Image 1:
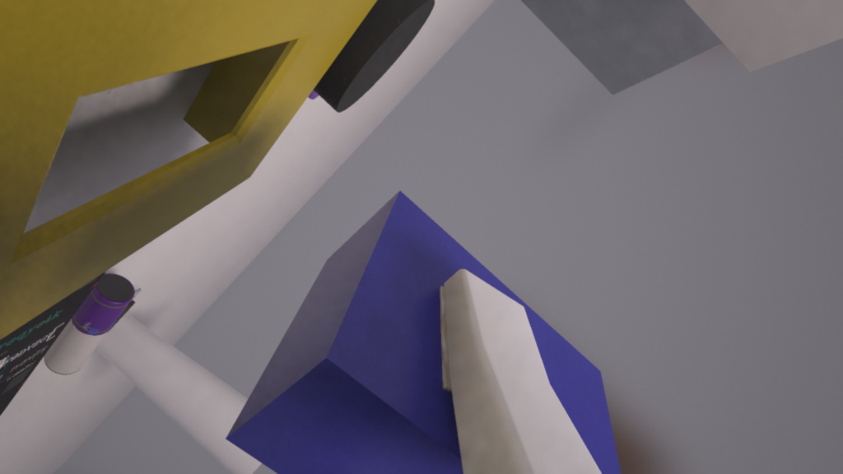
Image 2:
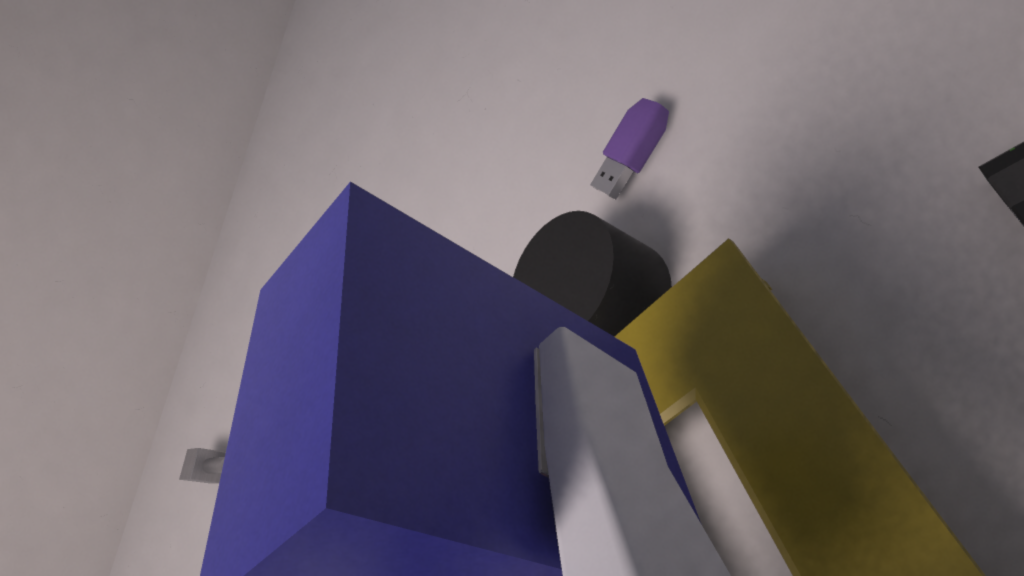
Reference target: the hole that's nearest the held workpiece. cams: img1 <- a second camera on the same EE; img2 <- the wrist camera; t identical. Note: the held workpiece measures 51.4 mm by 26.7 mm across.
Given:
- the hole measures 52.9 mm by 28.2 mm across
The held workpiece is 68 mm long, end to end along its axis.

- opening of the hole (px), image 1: [188, 128]
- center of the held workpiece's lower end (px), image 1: [326, 294]
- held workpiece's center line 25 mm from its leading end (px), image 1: [424, 372]
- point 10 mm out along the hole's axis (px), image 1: [234, 169]
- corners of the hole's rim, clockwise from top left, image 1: [87, 105], [303, 42], [239, 139], [25, 250]
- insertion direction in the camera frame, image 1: [-0.73, -0.67, -0.13]
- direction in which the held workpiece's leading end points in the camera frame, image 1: [-0.73, -0.64, -0.24]
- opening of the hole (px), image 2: [698, 530]
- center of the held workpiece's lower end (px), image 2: [620, 494]
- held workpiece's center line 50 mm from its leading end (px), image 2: [396, 409]
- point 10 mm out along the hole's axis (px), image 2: [672, 526]
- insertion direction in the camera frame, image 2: [0.74, 0.31, 0.60]
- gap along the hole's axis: 36.5 mm
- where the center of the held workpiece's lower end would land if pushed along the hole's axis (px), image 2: [724, 513]
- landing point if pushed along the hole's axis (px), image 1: [171, 158]

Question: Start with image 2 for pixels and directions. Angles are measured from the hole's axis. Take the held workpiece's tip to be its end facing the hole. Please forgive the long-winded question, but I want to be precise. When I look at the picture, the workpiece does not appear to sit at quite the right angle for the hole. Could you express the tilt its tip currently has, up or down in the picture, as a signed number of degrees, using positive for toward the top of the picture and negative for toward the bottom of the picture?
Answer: -6.8°

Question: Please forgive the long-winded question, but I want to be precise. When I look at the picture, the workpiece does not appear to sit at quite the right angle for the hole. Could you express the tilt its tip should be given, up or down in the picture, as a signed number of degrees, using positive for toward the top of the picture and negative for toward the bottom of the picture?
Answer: +6.8°

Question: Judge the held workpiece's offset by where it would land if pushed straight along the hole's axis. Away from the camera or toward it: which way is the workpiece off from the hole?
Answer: toward

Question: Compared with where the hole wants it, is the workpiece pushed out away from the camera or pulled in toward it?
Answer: Pulled in

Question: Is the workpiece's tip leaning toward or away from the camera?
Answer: It's leaning toward the camera.

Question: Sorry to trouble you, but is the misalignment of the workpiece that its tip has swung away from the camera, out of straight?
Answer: No

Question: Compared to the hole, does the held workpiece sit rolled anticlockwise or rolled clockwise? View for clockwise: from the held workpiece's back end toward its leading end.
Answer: clockwise

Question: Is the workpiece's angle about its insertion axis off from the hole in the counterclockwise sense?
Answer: No.

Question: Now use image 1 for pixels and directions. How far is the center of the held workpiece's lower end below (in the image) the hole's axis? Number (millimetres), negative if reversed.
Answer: 5.8
